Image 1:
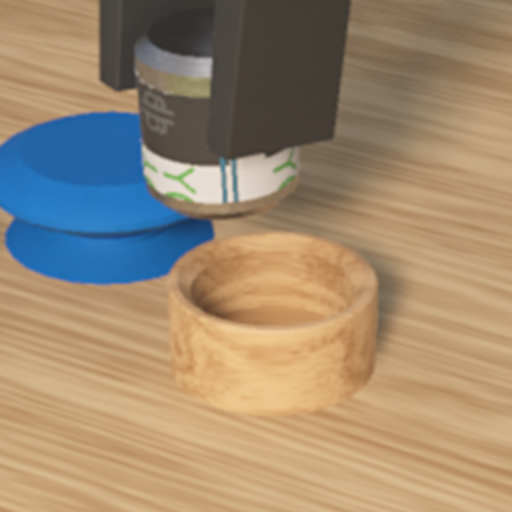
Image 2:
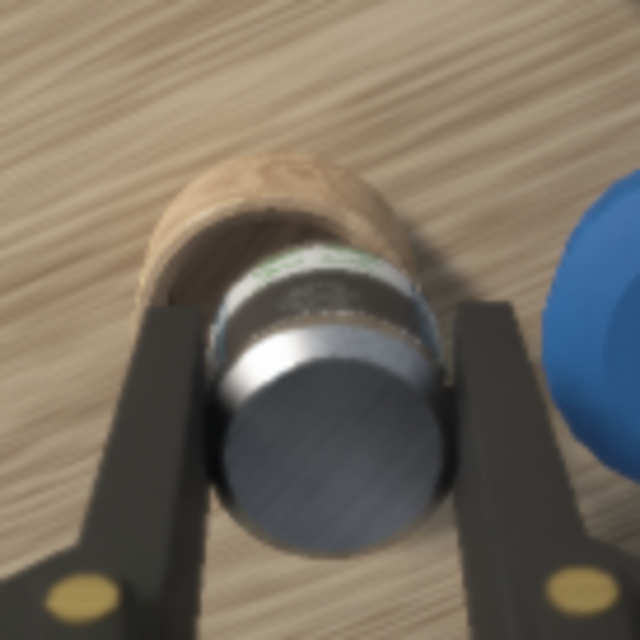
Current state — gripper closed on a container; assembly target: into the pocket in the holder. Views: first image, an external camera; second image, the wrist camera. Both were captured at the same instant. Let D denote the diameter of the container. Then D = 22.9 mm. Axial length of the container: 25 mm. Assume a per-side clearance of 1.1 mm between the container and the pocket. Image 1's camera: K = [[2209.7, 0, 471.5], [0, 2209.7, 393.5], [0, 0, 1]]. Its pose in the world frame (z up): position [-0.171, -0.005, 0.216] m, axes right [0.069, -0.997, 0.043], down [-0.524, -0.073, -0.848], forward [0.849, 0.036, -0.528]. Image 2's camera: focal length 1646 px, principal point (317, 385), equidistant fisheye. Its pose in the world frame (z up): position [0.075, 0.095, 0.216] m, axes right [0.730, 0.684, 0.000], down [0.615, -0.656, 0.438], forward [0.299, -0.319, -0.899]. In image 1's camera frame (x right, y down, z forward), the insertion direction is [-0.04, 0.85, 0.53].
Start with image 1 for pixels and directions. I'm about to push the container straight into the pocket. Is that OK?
Not yet. Swing the container's rear end 2.4° right, pivoting on its leading end. Shift the container 7.2 mm right and 1.2 mm toward the camera. Then guide it straight in.
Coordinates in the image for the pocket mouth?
(272, 278)
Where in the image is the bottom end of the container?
(223, 190)
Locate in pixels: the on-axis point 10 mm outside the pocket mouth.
(272, 220)
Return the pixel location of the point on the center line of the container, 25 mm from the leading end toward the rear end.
(213, 33)
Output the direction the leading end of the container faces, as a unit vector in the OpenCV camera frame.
[0.00, 0.85, 0.52]
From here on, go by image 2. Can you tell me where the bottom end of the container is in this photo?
(323, 343)
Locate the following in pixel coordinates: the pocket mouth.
(277, 332)
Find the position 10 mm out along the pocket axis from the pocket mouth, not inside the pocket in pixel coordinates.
(275, 372)
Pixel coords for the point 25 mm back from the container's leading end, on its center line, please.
(333, 455)
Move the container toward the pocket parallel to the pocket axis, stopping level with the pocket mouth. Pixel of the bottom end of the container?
(323, 288)
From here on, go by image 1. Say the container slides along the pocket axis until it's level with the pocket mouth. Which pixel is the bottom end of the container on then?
(225, 275)
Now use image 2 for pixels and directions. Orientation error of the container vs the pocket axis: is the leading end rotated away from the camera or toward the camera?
Away
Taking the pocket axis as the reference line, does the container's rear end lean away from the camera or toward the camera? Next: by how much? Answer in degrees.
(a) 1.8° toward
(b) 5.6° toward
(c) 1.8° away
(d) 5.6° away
a
